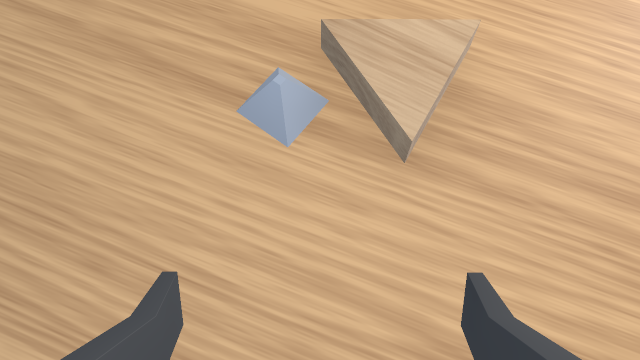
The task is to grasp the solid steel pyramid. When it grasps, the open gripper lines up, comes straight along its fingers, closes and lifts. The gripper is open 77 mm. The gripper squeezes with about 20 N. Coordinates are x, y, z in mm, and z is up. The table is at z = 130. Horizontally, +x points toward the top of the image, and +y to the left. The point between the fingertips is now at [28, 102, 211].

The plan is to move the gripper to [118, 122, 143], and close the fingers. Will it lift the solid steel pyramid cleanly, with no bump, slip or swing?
No.

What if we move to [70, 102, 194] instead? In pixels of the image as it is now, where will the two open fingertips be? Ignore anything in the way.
[205, 182] and [437, 183]

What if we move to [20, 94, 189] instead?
[222, 340] and [476, 341]

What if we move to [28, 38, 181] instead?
[399, 315] and [638, 315]

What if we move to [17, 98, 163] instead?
[221, 358] and [444, 359]
